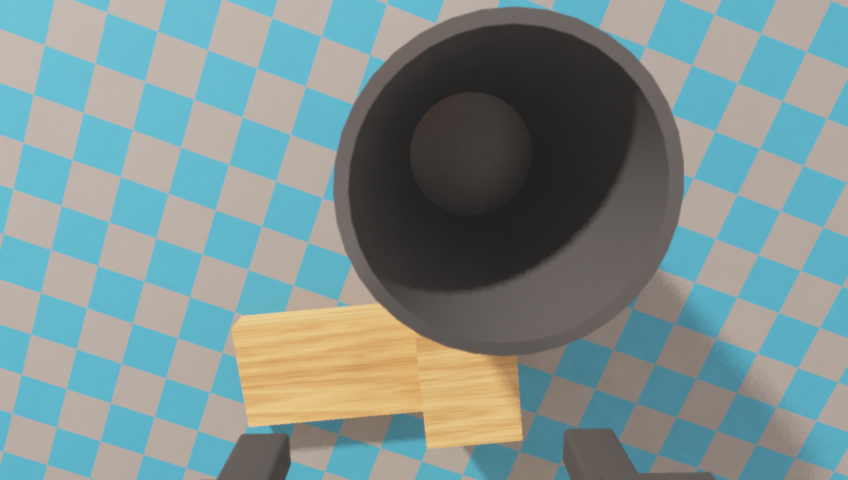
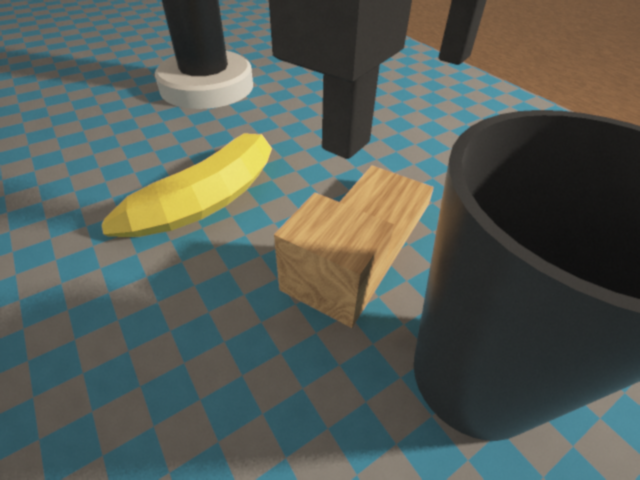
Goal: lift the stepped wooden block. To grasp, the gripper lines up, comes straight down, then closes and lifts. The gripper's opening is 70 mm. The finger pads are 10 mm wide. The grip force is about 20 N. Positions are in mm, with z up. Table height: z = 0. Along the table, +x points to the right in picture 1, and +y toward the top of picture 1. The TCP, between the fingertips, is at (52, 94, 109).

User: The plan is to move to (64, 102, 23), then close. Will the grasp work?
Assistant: No.
